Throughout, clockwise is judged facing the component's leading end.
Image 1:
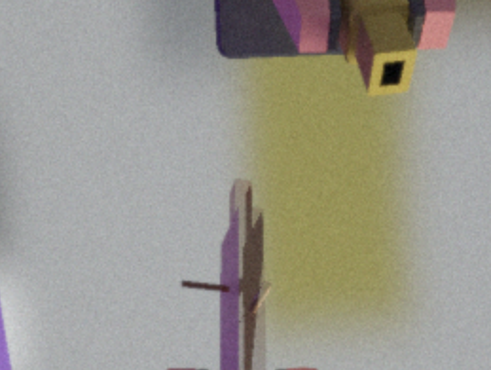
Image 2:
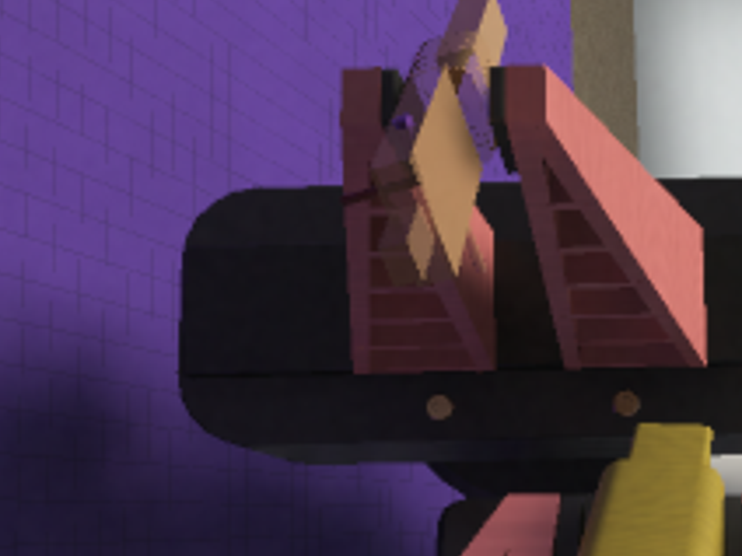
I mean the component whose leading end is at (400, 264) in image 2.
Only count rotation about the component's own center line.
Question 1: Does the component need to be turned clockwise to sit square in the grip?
yes
